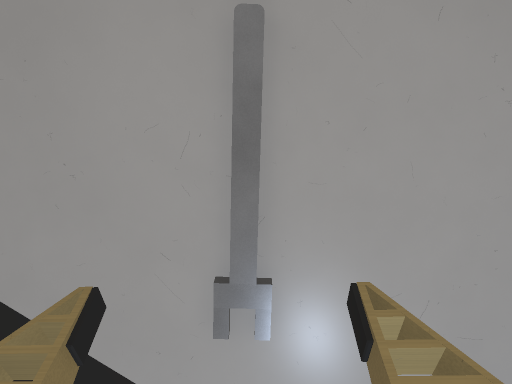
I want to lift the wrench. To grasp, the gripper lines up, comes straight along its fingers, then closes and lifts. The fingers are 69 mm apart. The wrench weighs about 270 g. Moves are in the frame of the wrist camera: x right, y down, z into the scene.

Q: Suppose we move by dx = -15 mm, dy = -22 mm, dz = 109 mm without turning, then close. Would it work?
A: Yes

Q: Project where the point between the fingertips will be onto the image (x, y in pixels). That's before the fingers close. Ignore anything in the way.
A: (215, 204)

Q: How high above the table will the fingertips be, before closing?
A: 8 mm
